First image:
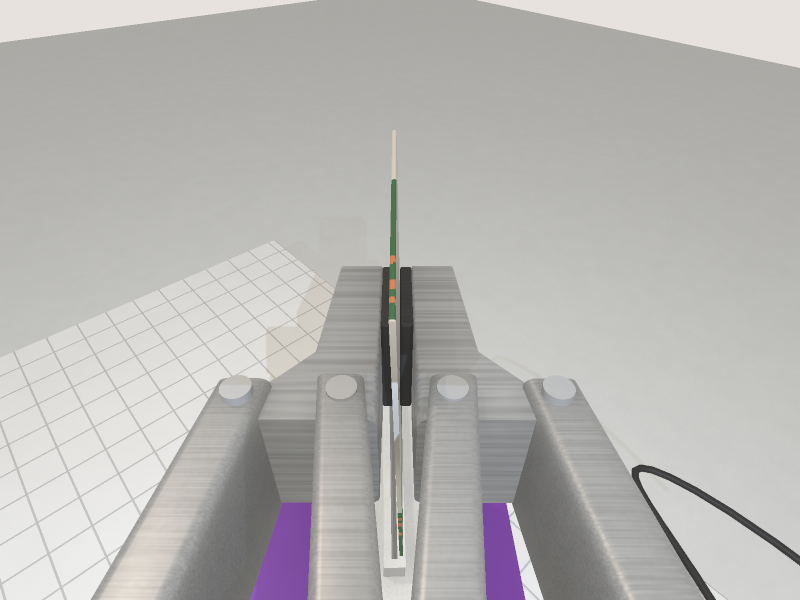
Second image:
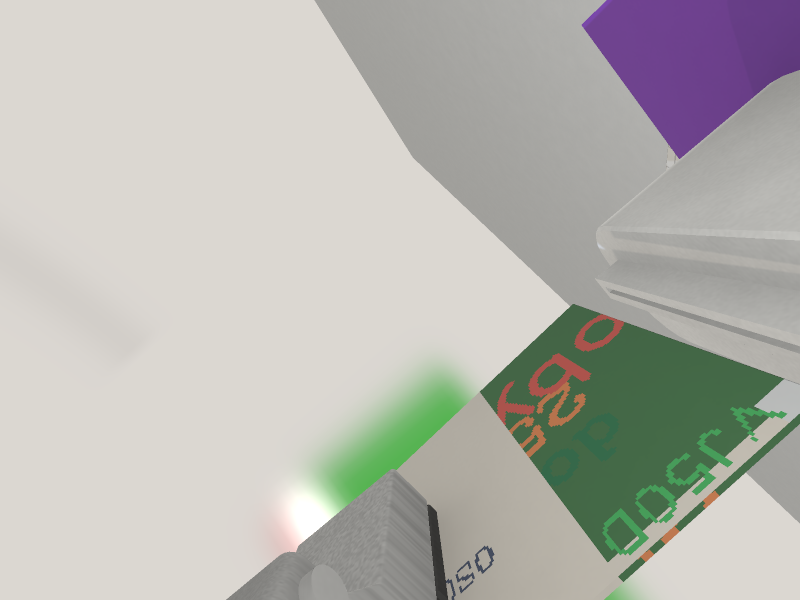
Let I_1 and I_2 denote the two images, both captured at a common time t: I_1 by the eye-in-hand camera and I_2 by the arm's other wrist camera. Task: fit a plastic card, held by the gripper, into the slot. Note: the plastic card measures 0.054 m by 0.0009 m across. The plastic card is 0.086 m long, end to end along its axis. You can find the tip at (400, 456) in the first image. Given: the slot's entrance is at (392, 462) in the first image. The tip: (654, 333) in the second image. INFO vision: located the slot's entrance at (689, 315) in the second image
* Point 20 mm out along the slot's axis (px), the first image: (394, 423)

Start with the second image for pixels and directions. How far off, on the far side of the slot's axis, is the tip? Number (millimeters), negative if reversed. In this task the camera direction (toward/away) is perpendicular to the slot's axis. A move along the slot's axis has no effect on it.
-2

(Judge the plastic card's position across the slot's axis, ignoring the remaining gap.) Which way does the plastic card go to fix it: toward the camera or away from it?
Away from the camera, 2 mm.
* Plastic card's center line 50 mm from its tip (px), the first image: (397, 343)
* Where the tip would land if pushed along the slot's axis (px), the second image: (687, 307)
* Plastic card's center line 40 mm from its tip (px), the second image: (463, 510)
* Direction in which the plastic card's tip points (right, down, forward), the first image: [0.02, 0.72, 0.70]

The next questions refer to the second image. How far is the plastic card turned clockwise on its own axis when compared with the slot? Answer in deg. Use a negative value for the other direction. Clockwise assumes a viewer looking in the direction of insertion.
1
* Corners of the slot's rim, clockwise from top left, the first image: (389, 391), (393, 391), (397, 555), (391, 555)

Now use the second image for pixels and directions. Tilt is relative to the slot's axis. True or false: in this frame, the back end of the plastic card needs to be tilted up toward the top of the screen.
True
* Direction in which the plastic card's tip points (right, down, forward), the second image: [0.72, -0.69, -0.05]
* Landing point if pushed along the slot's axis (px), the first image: (400, 467)

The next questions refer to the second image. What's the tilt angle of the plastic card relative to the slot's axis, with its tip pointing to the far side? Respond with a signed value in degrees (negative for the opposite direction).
1

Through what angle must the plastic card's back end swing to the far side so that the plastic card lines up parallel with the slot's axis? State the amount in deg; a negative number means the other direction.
1
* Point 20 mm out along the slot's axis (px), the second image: (587, 397)

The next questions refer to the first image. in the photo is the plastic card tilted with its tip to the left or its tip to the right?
right
